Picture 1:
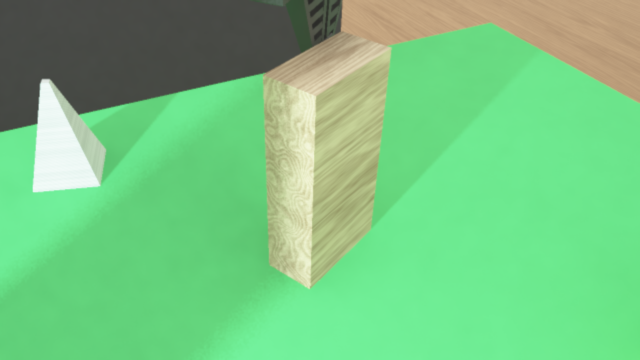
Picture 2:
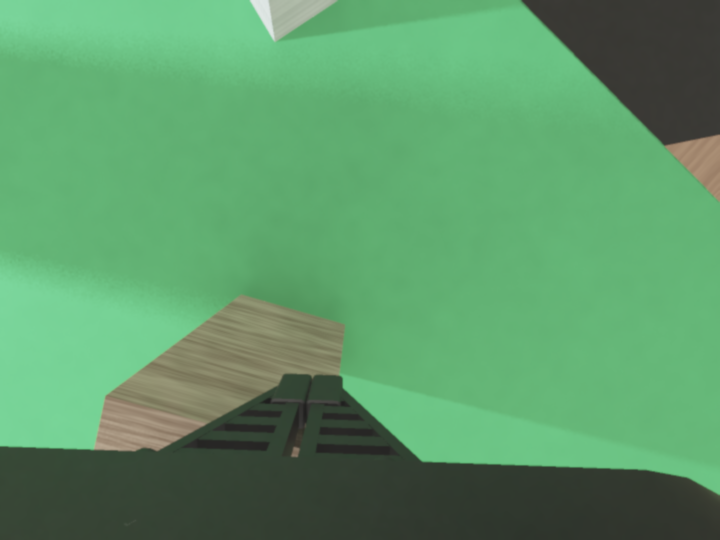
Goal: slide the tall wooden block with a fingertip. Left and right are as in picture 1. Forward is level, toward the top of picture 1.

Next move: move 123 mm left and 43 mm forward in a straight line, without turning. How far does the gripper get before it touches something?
All the way
